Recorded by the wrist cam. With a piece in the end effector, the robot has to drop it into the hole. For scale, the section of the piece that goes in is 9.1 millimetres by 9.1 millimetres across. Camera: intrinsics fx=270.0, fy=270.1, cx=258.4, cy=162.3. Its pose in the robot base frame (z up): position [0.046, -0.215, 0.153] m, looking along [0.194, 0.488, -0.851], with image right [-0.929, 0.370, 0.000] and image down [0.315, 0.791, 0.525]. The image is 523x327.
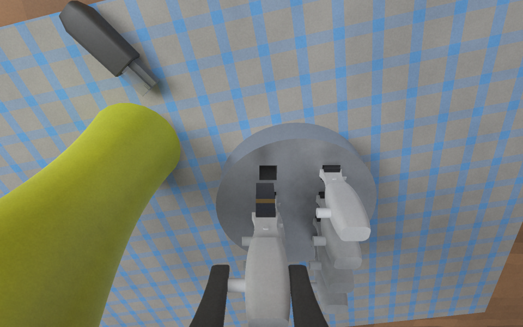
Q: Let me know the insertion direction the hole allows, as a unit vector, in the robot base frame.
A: [0.00, 0.00, -1.00]
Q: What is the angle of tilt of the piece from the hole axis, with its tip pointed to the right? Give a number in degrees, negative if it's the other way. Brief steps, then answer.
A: Tip at (264, 189)
50 mm back along its center line: (267, 275)
If it were straight, that would be at (267, 272)
The difference has a component of 0.4 px to the left
At about 2.7 px/mm, that's 0.4 / 2.7 = 0.1 mm
Its tail end leans asin(0.1 / 50) = 0° that way
So: 0
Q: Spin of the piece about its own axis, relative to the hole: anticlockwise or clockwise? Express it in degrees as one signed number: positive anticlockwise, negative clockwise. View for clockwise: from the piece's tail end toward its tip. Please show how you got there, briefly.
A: Across its tip, its midline runs from (256, 189) to (273, 189)
Matched to the hole, that would run from (256, 189) to (273, 189)
So it's rolled about 0°
So: 0
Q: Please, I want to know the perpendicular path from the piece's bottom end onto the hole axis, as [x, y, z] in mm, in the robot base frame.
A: [-1.5, 2.4, 0.0]
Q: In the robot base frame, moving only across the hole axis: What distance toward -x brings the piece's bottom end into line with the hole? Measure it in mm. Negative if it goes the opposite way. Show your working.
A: Move to the right ≈ 2.2 mm, along [-0.95, 0.32, 0.00]
Move further from the camera ≈ 1.8 mm, along [0.32, 0.95, 0.00]
x: 2.2 × -0.95 + 1.8 × 0.32 = -1.5 mm
So: 1.5
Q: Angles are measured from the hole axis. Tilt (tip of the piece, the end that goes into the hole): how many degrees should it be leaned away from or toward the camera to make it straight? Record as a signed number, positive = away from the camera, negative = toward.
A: 2°
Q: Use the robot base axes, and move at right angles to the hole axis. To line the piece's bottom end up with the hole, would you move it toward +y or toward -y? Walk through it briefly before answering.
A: Move to the right ≈ 2.2 mm, along [-0.95, 0.32, 0.00]
Move further from the camera ≈ 1.8 mm, along [0.32, 0.95, 0.00]
y: 2.2 × 0.32 + 1.8 × 0.95 = 2.4 mm
So: +y
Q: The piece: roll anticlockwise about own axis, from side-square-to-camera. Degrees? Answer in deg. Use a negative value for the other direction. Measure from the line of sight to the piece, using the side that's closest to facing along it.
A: -2
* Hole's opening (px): (268, 172)
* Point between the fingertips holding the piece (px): (258, 267)
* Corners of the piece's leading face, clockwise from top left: (256, 182), (273, 182), (272, 195), (256, 195)
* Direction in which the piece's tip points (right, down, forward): [0.00, -0.56, 0.83]
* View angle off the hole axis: 34 deg
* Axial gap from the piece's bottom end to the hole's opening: 18.1 mm
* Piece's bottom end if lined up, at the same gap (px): (269, 191)
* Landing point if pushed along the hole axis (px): (264, 170)
